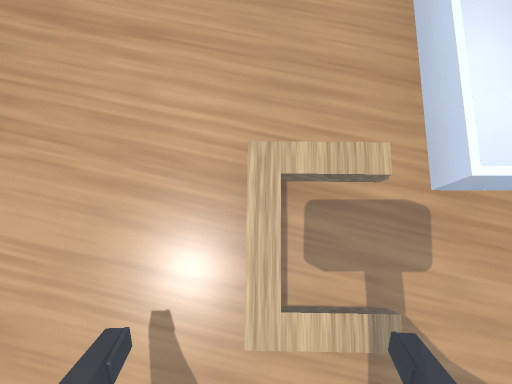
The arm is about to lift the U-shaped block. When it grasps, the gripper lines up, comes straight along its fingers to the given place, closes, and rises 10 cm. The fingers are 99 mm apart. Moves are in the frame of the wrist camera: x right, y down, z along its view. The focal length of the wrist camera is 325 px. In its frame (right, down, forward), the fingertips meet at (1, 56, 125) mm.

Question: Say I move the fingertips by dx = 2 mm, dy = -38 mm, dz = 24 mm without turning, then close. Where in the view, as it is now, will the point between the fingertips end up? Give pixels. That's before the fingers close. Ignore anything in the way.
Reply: (264, 231)

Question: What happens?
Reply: It's held firmly, and lifts cleanly.
